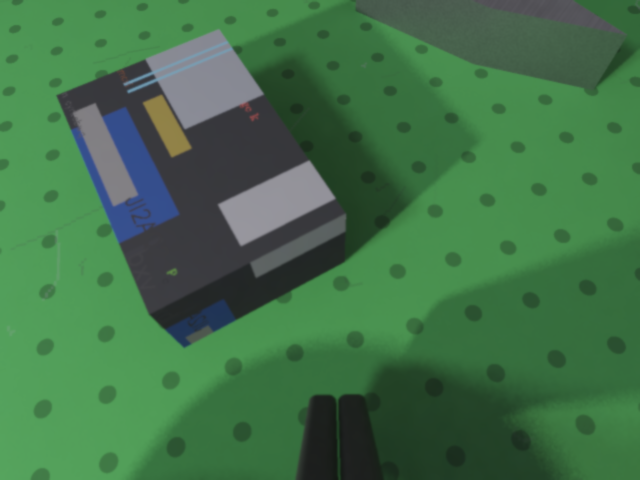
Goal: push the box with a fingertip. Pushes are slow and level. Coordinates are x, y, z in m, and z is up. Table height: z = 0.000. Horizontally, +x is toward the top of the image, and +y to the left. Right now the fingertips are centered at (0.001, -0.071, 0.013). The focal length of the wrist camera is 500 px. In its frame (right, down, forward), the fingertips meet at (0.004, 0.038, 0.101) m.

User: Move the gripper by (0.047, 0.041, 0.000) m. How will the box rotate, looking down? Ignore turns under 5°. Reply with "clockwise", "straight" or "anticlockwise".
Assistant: clockwise
